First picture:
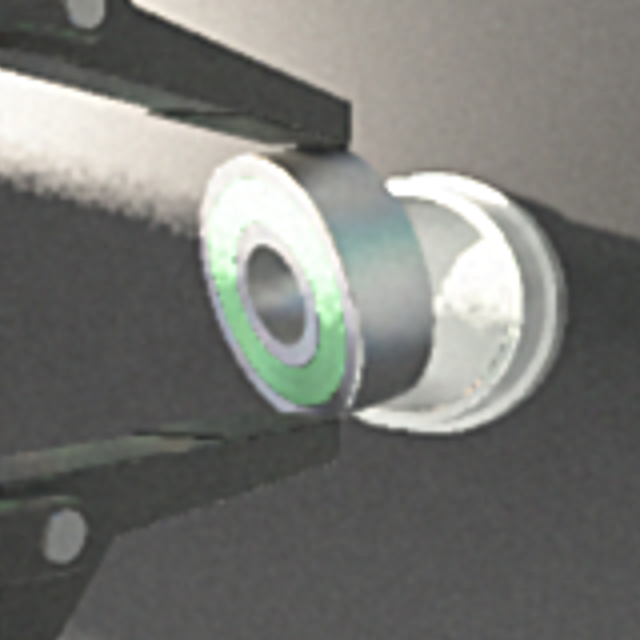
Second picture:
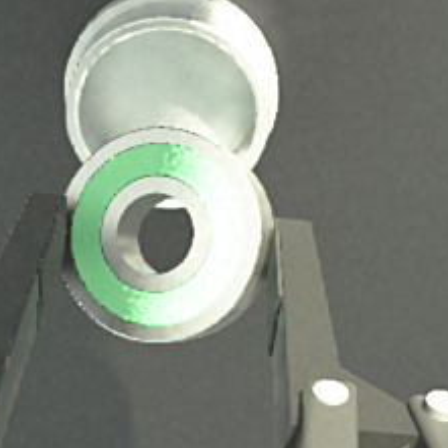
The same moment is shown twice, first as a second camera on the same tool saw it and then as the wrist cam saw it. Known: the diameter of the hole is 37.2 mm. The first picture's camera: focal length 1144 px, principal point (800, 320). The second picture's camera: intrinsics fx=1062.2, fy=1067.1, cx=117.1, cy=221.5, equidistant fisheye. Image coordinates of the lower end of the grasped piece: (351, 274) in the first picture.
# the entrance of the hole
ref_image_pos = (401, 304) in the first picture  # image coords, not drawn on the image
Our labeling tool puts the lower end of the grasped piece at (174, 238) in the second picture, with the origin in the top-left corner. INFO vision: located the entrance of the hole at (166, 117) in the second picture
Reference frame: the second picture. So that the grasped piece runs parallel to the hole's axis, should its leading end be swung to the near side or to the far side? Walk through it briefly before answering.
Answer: Leading end at (174, 238)
10 mm back along its center line: (157, 234)
If it were straight, that would be at (171, 266)
The difference has a component of 24.3 px to the near side
At about 5.08 px/mm, that's 24.3 / 5.08 = 4.8 mm
Its back end leans asin(4.8 / 10) = 29° that way, so its leading end points to the far side
Answer: Near side
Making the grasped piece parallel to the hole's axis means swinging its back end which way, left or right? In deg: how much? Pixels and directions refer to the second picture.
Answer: Right, 18°
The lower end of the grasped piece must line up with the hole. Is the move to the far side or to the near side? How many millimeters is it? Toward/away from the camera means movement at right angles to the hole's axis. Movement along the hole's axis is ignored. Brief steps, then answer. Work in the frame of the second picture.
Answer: The second picture: leading end at (174, 238), hole at (166, 117)
The first picture: leading end at (351, 274), hole at (401, 304)
Let g be the gap along the axis, d the offset away from the second picture's camera, and s the offset to the right in the second picture
s ≈ 4.9 mm
In the second picture it looks 21.2 mm out along the axis: 0.38 g + 0.92 d - 0.03 s = 21.2
In the first picture it looks 6.7 mm out along the axis: 0.43 g - 0.9 d - 0.08 s = 6.7
Solving: g = 34.9 mm, d = 8.8 mm
Answer: Near side, 8.8 mm
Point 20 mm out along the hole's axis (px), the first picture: (342, 303)
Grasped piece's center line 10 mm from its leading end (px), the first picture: (284, 292)
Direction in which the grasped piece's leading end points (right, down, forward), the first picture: [0.59, -0.28, 0.76]
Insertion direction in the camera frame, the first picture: [0.11, -0.01, 0.99]
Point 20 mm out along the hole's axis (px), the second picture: (159, 157)
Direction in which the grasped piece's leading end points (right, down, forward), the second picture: [0.35, 0.08, 0.93]
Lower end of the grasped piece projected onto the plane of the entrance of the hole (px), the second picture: (184, 158)
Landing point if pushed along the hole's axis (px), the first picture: (453, 280)
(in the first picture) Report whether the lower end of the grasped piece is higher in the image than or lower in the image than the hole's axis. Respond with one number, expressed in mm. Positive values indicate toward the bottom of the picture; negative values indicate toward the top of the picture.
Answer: -4.3
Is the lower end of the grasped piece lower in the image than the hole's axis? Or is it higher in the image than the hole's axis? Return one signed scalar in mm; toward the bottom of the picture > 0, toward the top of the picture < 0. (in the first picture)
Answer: -4.3
